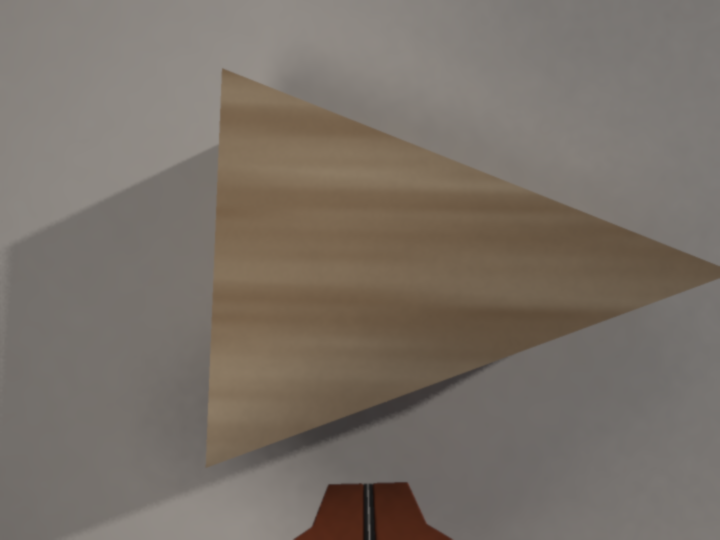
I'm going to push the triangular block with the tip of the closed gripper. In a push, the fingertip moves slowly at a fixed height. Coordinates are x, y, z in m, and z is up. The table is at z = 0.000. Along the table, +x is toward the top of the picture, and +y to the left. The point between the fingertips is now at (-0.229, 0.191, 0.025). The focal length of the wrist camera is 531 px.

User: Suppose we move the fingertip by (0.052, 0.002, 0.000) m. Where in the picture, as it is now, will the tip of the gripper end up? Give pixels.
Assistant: (357, 233)

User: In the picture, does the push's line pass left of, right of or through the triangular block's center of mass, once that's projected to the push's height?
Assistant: Left of it

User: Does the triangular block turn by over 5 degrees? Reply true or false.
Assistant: true
